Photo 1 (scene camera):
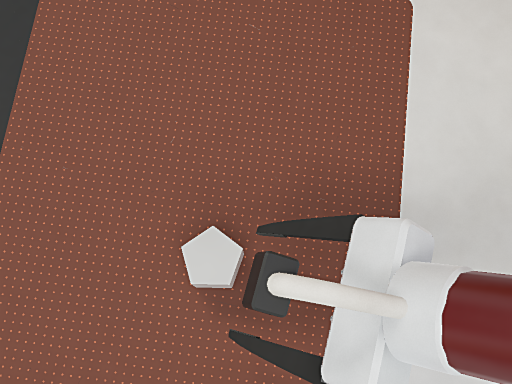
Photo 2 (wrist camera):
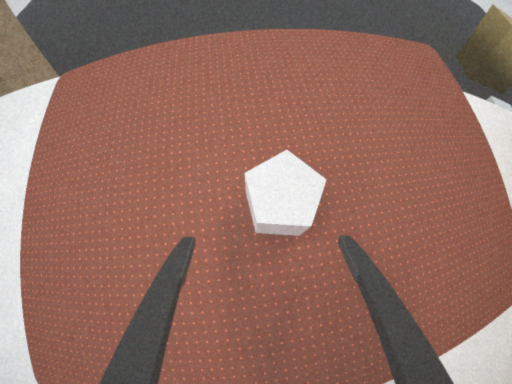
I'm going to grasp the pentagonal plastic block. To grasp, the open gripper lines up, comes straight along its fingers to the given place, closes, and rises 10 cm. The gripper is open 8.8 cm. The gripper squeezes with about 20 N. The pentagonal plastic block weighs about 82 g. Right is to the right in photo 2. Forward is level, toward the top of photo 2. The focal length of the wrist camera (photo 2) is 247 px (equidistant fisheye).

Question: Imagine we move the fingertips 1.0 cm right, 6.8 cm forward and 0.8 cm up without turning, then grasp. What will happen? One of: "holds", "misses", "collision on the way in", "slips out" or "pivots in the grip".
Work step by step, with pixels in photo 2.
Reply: Open fingertips: (215, 134) and (345, 137)
Their height above the table: 6.1 cm
Way in: clear.
Between the pads: nothing. They close 2.4 cm to the side of it.
Answer: misses
